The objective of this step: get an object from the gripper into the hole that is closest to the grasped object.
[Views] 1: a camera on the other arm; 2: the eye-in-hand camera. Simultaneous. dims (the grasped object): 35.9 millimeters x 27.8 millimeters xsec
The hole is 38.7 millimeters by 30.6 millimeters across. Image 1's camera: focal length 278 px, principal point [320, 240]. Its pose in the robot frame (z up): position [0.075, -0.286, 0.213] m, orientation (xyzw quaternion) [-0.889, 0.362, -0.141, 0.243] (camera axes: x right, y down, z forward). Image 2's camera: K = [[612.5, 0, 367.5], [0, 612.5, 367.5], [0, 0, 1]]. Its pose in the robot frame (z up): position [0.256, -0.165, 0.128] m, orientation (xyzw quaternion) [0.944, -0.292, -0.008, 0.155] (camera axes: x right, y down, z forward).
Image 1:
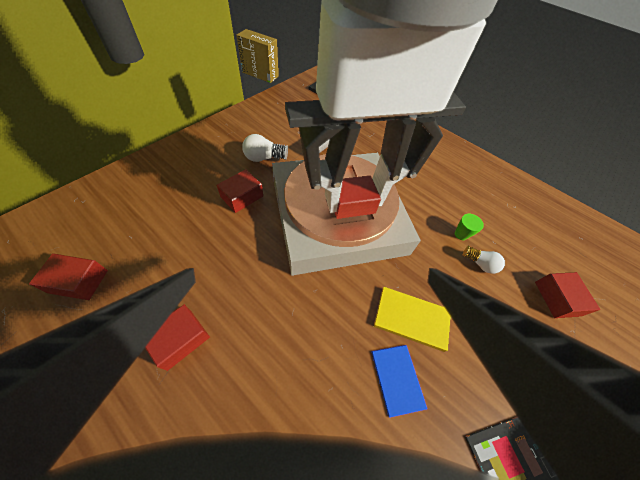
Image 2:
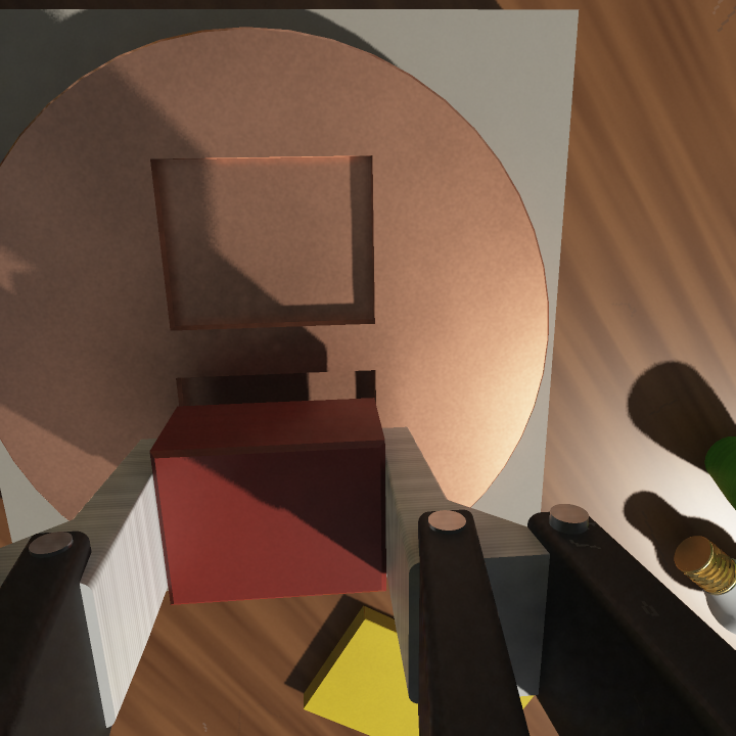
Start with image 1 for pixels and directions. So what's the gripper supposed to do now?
It's lined up and straight, so slide it straight in.
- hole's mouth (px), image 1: [349, 208]
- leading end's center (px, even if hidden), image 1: [351, 204]
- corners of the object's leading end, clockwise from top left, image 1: [330, 195], [365, 191], [374, 213], [337, 218]
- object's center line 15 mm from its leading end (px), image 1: [354, 193]
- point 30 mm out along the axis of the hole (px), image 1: [355, 186]
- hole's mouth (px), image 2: [281, 445]
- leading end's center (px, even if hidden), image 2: [281, 468]
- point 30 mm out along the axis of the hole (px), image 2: [270, 526]
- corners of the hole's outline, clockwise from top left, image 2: [175, 378], [375, 370], [377, 507], [192, 517]
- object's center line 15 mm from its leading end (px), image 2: [276, 509]
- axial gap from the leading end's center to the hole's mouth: 7.6 mm
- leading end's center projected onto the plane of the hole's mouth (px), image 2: [283, 451]
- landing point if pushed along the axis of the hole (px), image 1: [350, 209]
